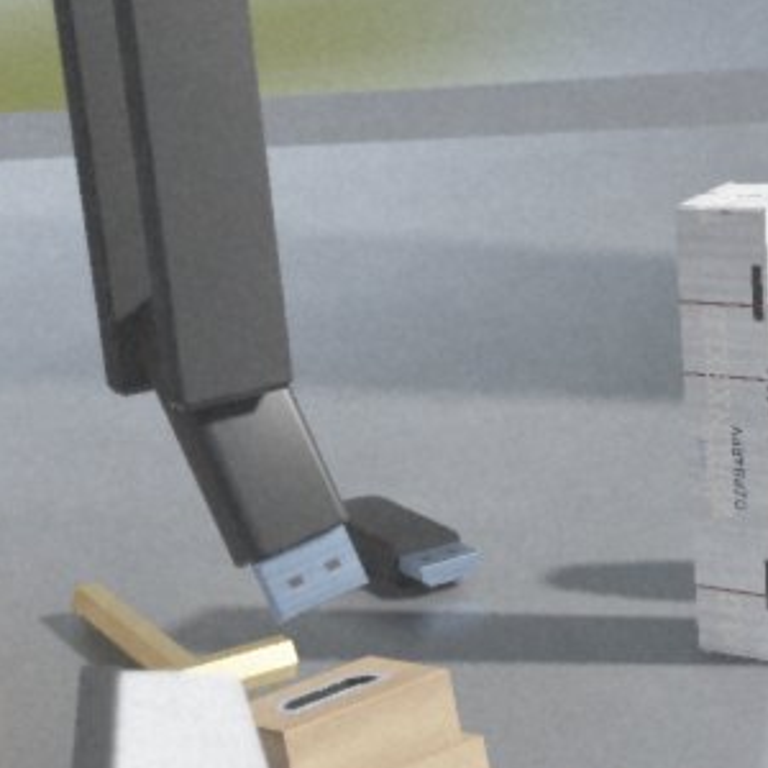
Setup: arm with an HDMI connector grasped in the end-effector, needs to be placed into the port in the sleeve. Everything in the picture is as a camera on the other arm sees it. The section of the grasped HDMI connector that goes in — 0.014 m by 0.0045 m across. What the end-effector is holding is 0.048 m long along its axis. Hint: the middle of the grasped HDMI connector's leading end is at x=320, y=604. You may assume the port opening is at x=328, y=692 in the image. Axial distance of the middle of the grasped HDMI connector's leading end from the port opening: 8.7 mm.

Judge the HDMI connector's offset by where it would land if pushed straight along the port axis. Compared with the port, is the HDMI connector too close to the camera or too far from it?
Too far
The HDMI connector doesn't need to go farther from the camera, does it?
No, it doesn't.
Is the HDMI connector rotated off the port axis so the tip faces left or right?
right
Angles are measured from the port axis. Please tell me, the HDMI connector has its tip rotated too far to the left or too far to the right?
Too far to the right.
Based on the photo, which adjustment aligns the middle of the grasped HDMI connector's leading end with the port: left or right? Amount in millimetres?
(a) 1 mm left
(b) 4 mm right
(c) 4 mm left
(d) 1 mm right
a
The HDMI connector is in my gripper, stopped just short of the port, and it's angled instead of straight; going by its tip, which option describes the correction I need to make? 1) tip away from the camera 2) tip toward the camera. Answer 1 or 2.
1
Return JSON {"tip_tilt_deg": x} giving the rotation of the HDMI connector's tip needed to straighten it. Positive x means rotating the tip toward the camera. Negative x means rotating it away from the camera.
{"tip_tilt_deg": -12}
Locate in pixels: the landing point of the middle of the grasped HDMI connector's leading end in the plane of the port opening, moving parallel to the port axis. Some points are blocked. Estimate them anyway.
x=333, y=664
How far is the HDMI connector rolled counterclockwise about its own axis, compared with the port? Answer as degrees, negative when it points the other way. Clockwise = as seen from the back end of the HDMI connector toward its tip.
-6
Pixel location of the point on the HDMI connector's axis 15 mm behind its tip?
x=275, y=505
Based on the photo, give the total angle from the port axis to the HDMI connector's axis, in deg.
18
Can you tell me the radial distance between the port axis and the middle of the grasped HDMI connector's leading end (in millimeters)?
14
